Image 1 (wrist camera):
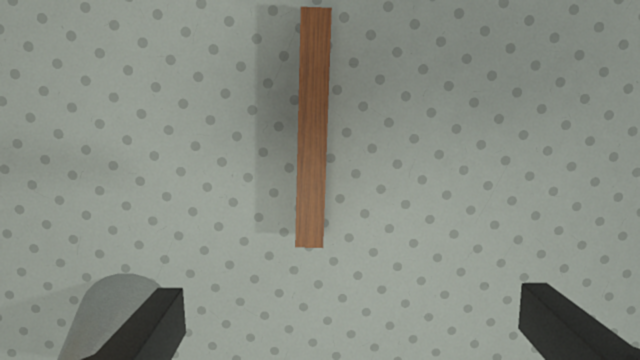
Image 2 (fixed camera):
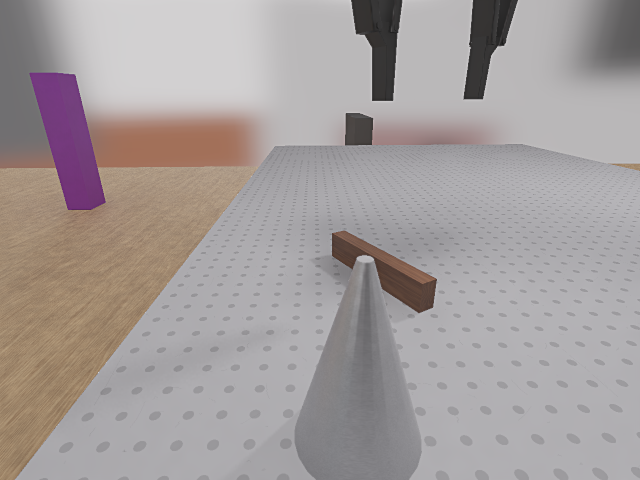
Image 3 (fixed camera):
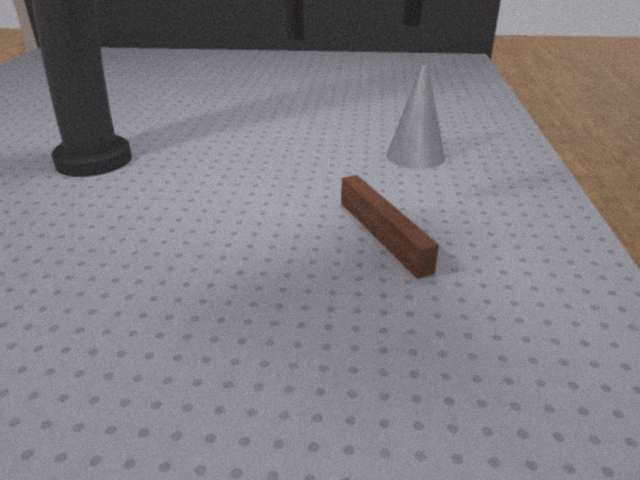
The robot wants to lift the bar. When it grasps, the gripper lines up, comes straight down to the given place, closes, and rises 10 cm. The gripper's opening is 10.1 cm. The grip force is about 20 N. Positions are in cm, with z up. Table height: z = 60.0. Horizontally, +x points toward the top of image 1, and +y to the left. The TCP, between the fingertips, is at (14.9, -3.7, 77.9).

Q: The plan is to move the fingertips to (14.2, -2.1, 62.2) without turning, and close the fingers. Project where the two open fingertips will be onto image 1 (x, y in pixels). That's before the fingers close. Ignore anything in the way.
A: (230, 206) and (387, 205)

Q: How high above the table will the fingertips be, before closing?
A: 2.2 cm

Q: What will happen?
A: It's held firmly, and lifts cleanly.

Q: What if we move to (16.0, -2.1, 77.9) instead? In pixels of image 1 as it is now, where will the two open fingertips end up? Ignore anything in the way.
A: (127, 275) and (468, 271)

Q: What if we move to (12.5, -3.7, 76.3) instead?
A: (202, 354) and (493, 350)
